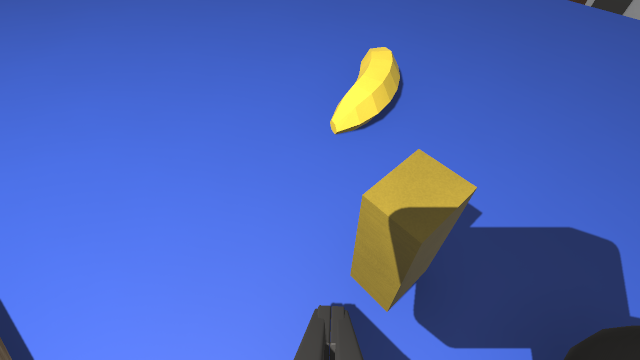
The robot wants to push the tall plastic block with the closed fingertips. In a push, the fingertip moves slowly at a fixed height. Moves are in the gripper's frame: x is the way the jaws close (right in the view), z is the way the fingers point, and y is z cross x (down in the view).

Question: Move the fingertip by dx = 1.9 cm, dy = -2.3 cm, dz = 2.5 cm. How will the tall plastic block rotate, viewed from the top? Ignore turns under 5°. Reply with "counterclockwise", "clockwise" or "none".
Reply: clockwise
